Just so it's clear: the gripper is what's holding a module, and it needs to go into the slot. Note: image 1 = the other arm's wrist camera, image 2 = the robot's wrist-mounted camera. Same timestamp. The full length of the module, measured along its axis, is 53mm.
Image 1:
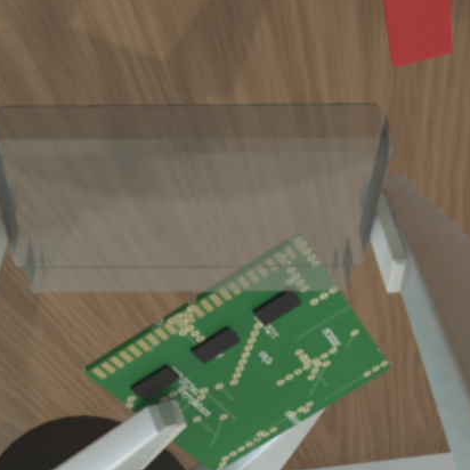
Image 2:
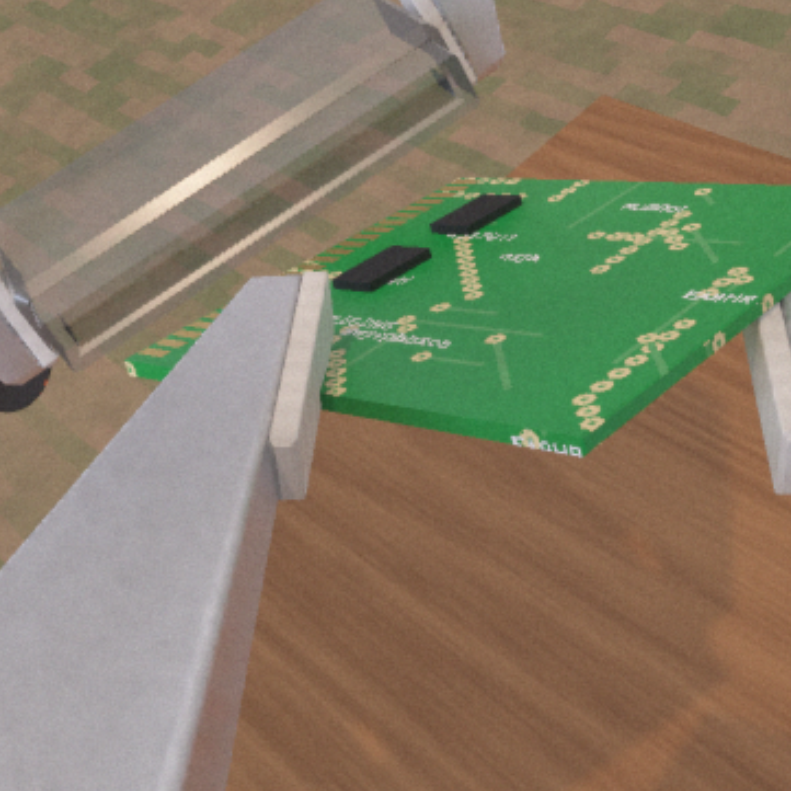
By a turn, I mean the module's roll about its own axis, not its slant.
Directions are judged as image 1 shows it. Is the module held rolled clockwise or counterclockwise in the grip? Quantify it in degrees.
17 degrees clockwise
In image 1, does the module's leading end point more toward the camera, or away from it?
toward
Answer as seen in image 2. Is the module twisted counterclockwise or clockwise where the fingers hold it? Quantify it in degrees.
17 degrees counterclockwise
